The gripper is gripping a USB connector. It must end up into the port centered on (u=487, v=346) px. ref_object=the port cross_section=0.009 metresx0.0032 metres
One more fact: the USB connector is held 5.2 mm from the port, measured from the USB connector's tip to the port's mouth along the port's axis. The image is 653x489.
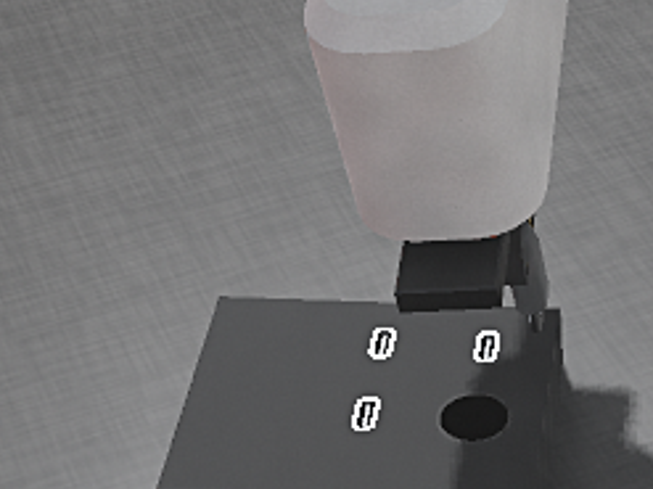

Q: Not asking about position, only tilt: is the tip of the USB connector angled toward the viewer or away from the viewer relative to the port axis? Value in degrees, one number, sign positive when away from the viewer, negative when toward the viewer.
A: 6
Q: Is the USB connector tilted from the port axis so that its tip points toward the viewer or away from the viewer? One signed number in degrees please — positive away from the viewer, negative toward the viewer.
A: 6
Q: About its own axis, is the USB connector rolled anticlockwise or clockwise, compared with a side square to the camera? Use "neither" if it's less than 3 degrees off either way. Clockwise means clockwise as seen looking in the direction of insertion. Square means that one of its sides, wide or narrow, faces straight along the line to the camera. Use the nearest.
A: Clockwise
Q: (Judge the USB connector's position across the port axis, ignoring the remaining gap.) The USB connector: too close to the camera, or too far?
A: Too far
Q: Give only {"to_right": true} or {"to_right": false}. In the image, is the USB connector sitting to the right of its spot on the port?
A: {"to_right": true}
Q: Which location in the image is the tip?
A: (537, 319)
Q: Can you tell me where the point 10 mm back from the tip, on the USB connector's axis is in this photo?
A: (530, 289)
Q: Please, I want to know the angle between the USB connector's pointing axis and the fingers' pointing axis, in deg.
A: 0
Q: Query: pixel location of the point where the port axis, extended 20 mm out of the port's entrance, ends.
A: (482, 277)
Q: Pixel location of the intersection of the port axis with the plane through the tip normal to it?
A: (485, 329)
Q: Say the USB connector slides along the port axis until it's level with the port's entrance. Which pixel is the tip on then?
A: (538, 337)
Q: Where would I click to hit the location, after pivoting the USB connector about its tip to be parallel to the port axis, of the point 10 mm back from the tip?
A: (535, 285)
